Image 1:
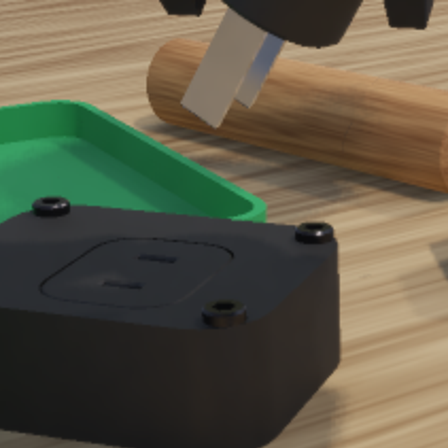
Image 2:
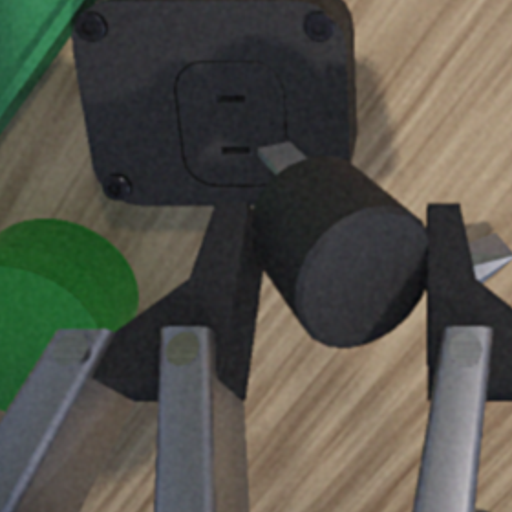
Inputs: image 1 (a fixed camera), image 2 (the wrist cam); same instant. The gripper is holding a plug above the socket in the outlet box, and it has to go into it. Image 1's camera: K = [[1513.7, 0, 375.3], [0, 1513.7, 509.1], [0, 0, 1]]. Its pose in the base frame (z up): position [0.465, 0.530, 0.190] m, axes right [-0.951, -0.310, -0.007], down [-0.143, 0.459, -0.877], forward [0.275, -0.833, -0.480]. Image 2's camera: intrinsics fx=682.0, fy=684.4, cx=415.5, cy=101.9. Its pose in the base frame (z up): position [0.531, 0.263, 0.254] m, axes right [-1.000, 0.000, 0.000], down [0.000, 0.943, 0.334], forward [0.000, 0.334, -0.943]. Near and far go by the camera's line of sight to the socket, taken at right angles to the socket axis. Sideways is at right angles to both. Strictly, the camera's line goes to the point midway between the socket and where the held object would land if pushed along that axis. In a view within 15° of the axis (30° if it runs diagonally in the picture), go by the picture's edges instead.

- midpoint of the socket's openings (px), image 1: (139, 270)
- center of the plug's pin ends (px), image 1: (216, 106)
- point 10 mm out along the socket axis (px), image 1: (133, 210)
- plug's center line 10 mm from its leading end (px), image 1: (245, 49)
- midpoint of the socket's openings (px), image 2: (232, 125)
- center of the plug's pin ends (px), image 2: (275, 178)
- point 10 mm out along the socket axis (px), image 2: (220, 142)
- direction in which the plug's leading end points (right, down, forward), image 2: [-0.51, -0.28, 0.81]
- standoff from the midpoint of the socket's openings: 2.75 cm
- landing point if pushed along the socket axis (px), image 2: (298, 126)
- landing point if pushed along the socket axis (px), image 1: (226, 280)
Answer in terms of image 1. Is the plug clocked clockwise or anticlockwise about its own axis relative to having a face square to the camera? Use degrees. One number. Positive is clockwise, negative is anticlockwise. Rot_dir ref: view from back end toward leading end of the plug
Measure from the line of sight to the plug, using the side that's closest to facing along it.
+14
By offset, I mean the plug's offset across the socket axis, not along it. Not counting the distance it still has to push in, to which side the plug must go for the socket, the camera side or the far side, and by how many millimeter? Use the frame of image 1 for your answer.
To the far side, 6.8 mm.
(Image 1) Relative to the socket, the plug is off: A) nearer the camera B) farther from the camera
A
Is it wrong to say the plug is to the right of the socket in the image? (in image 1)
No
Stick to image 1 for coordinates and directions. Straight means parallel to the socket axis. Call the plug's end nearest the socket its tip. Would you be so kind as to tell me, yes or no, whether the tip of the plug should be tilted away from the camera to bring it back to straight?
No
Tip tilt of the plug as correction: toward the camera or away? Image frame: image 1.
As correction, the tip should be tilted 14° toward the camera.
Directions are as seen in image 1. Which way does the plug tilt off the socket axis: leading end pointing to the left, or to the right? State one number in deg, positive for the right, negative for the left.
-28
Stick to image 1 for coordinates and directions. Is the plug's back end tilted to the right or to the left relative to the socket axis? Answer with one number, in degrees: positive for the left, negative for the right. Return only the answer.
-28
